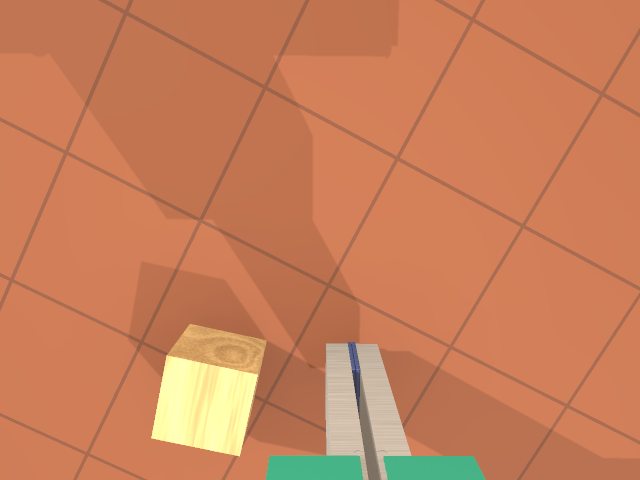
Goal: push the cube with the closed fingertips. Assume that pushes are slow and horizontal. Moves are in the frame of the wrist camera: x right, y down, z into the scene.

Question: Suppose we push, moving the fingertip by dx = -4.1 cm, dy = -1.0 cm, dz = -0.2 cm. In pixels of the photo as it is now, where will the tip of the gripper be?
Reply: [208, 340]

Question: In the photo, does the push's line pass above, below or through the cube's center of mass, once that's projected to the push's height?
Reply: Above it

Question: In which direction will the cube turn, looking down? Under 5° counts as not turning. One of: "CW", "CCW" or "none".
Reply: CCW
